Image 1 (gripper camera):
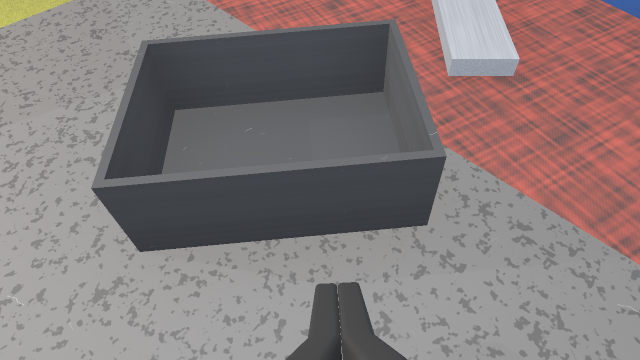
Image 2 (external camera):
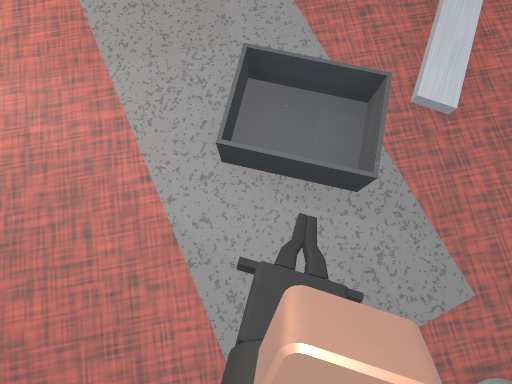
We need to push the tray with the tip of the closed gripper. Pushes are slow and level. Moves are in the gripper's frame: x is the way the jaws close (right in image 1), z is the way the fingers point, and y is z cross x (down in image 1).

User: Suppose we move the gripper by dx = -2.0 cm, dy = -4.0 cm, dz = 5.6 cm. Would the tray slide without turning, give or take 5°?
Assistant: Yes.
